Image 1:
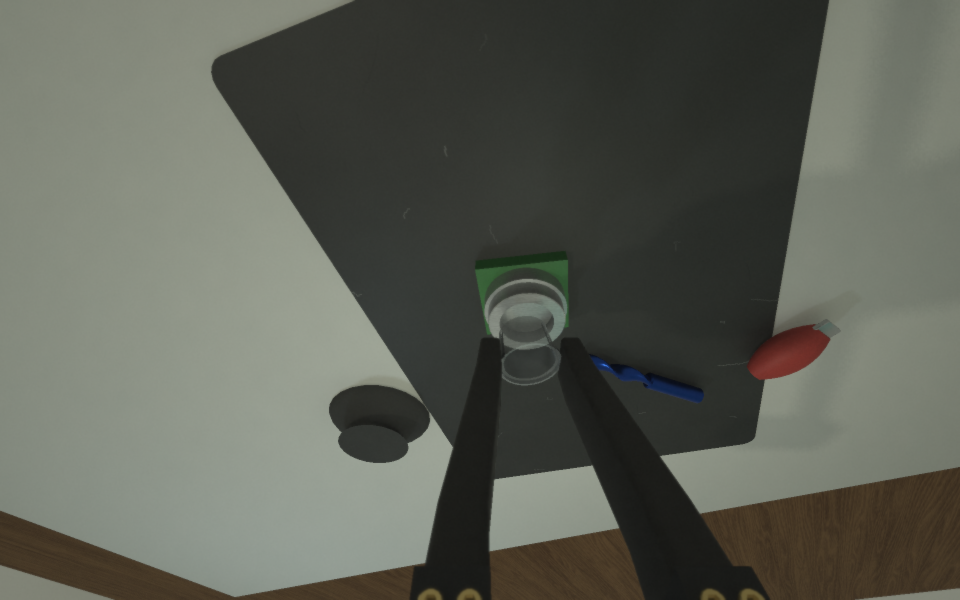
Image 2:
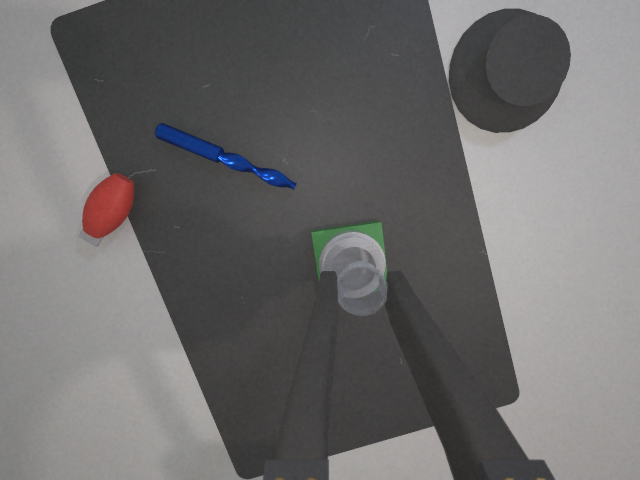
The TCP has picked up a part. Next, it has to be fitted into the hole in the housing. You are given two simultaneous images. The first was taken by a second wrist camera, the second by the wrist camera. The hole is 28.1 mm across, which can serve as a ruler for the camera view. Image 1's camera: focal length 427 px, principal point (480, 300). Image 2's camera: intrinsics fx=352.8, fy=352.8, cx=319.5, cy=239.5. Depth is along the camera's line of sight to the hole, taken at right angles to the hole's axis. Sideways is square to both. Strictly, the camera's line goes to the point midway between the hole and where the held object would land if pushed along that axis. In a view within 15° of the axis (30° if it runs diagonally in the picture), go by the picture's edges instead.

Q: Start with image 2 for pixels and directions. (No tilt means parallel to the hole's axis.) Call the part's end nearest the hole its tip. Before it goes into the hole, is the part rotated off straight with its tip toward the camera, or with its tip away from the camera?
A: It's rotated with its tip away from the camera.
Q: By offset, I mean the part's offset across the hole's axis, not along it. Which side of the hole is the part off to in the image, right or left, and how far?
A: Right, 1.1 mm
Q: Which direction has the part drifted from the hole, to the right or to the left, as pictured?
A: It has drifted to the right.
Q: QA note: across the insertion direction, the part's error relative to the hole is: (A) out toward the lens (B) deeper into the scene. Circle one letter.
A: B
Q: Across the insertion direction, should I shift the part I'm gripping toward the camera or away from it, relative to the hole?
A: I should shift it toward the camera.
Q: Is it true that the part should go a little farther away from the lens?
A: No
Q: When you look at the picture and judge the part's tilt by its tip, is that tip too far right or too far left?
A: The tip is too far right.
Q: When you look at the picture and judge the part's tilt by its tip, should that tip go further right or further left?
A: The tip should go further left.
